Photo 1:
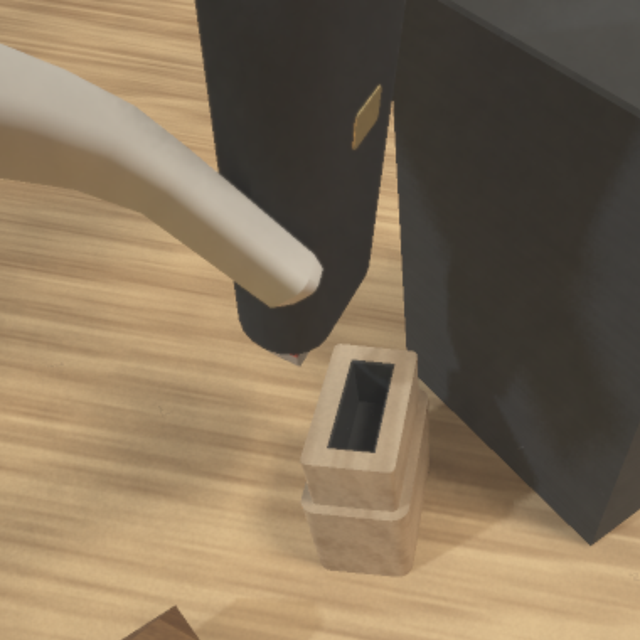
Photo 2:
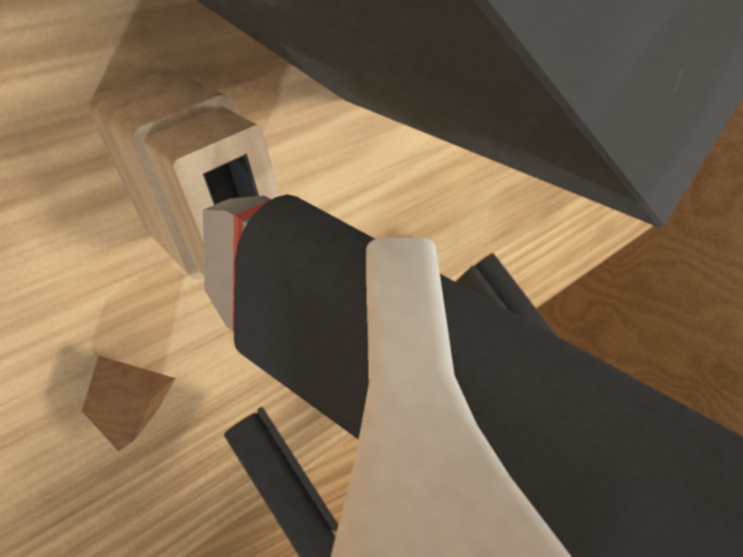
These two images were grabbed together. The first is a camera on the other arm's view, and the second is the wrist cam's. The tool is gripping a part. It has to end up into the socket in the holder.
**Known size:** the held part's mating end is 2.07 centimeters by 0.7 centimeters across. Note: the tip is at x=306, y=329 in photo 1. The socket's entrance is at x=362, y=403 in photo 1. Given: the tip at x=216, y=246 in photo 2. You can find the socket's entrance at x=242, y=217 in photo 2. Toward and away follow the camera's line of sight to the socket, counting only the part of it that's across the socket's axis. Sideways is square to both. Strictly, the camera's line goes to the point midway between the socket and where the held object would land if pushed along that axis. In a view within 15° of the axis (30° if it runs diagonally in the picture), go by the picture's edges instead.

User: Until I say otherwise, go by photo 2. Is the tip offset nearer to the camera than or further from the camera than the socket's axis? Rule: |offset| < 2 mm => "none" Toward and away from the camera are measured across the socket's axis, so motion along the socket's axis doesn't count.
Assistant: nearer

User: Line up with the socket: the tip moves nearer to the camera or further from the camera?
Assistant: further

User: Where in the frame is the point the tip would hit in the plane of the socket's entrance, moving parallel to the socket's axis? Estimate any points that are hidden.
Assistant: x=184, y=217

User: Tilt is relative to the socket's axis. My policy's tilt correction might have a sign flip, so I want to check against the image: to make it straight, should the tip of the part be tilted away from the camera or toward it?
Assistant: The tip should be tilted away from the camera.

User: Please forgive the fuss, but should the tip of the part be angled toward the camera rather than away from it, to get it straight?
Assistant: No

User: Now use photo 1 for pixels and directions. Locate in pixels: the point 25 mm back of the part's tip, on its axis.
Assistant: x=307, y=220

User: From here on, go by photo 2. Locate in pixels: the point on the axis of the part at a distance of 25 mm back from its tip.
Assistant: x=343, y=326

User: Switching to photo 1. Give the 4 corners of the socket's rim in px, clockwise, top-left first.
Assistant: x=353, y=361, x=392, y=365, x=373, y=451, x=329, y=446

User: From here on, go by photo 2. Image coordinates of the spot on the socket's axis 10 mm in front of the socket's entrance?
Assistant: x=272, y=240

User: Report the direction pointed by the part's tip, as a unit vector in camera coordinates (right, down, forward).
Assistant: [-0.80, -0.46, 0.39]

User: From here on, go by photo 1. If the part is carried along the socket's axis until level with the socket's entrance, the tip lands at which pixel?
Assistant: x=316, y=377

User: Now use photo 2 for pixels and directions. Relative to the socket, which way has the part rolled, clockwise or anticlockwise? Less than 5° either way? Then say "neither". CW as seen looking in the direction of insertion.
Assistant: clockwise

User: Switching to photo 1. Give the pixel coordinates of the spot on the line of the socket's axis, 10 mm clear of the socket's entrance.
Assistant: x=356, y=364

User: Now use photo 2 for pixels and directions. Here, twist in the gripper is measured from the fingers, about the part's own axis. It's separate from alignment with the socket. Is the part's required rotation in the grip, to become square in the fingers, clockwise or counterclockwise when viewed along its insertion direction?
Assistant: Counterclockwise

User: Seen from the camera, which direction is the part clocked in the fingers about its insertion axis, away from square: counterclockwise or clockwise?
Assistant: clockwise

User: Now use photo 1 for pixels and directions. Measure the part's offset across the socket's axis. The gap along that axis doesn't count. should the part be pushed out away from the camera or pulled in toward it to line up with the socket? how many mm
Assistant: pulled in toward the camera, 8.2 mm
